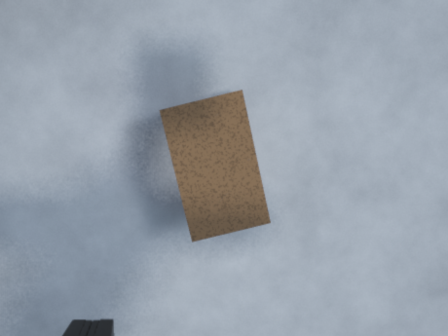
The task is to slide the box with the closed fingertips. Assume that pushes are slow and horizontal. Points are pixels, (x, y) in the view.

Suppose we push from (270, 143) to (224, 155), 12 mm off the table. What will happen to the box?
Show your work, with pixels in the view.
In the view, it goes mostly left.
The center of mass is at (210, 162).
The push's line passes through the center of mass.
Pushing left, through the center of mass, slides it with almost no turn.
Answer: It slides along with almost no turn.
